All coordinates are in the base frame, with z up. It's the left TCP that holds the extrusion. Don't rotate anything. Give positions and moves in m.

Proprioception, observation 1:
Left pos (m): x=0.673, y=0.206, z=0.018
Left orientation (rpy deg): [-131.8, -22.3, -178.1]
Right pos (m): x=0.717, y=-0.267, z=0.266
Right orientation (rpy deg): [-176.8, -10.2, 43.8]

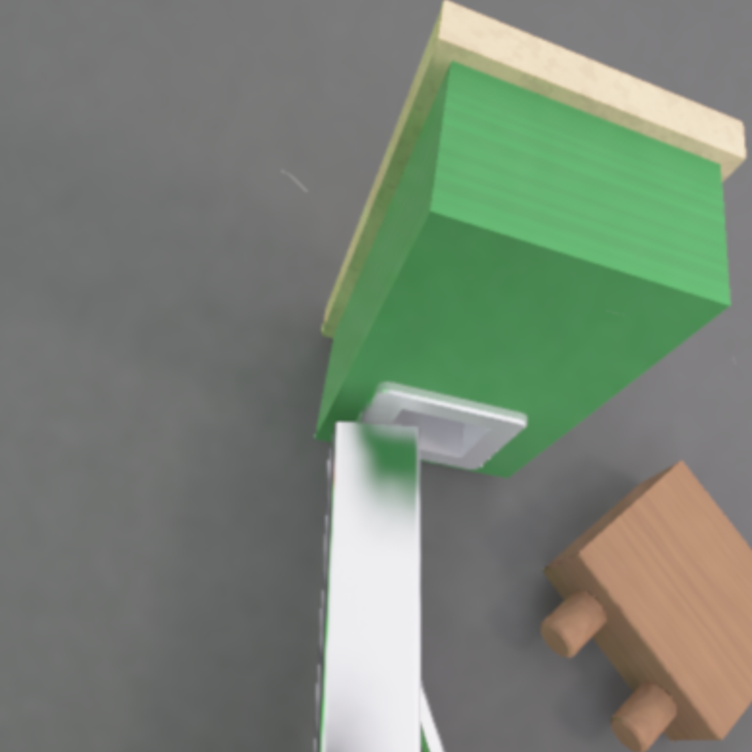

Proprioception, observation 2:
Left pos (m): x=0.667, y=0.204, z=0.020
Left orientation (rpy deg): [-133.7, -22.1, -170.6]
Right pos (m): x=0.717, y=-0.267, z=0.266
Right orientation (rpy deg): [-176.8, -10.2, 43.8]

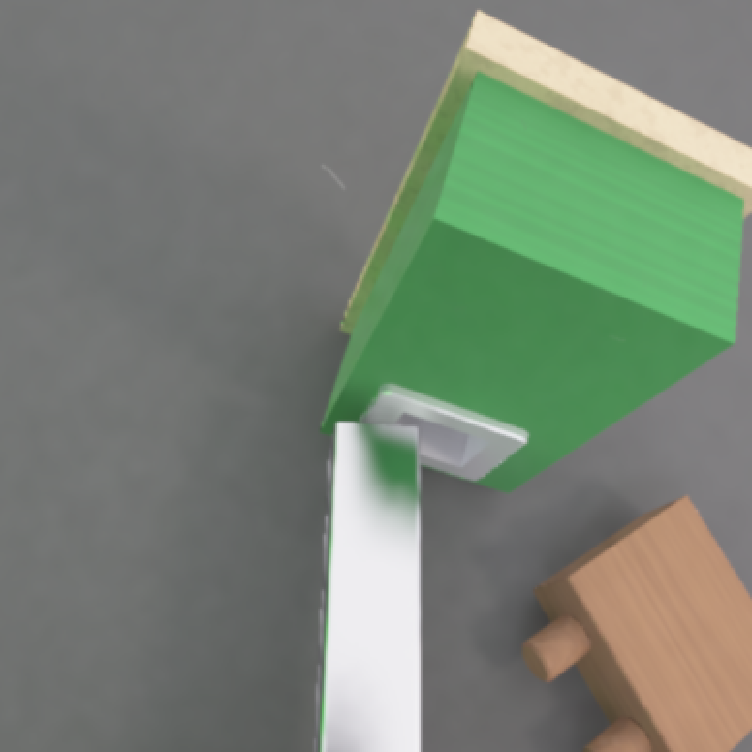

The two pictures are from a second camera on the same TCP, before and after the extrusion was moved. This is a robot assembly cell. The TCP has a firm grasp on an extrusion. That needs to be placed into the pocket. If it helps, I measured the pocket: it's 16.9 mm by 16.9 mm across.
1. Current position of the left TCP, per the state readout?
x=0.667, y=0.204, z=0.020
